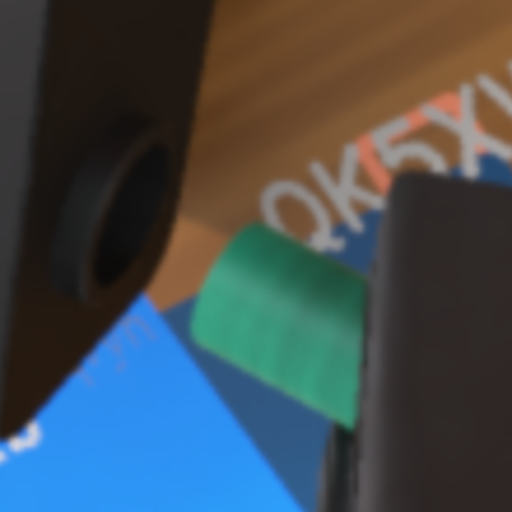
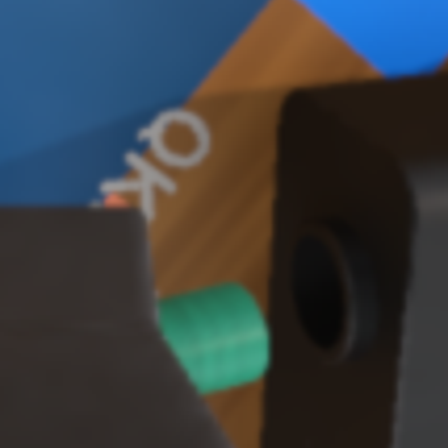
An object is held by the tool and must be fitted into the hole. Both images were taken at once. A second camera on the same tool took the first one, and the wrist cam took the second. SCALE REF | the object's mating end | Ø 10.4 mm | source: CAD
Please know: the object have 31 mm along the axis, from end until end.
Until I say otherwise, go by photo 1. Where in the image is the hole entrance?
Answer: (133, 215)

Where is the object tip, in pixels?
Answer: (231, 282)

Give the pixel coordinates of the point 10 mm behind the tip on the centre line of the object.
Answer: (339, 340)

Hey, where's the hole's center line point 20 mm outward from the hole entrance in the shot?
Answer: (357, 304)

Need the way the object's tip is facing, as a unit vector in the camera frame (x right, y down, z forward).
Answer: [-0.87, -0.37, 0.33]

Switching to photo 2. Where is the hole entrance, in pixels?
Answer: (316, 292)

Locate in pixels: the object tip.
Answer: (239, 331)

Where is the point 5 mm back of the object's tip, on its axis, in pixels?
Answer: (197, 342)

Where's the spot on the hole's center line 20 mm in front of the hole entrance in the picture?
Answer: (140, 320)

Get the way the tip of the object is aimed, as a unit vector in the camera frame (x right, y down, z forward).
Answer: [0.89, -0.17, 0.42]

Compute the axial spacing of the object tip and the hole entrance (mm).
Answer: 11 mm

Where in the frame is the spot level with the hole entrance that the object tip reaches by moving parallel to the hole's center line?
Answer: (333, 315)

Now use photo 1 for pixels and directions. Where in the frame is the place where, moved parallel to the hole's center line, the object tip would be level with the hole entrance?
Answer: (109, 233)

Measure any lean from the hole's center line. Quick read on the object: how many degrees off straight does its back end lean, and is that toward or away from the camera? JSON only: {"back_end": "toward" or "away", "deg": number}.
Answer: {"back_end": "toward", "deg": 7}

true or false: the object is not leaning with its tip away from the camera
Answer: false

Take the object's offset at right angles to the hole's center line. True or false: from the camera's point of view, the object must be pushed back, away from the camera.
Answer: True

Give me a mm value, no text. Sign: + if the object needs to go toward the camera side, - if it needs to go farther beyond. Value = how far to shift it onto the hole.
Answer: -4

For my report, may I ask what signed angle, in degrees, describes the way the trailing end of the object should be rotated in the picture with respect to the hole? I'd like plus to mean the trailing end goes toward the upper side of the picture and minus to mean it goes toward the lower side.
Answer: +6°

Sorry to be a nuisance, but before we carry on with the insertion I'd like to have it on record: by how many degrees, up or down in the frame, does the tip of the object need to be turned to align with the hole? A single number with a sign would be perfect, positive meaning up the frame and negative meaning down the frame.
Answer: -6°

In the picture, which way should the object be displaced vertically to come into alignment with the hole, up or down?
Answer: Up

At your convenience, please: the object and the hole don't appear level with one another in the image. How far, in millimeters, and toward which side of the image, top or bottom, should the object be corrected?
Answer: Toward the top, 2 mm
